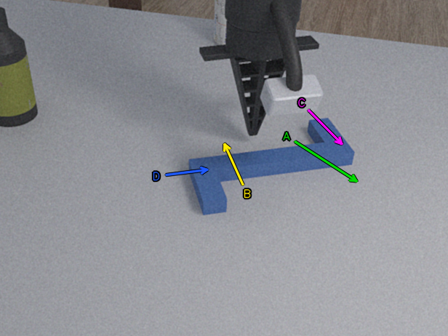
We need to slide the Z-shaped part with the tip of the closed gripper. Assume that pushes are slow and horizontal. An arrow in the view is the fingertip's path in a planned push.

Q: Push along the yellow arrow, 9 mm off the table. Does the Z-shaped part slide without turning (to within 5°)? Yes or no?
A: No
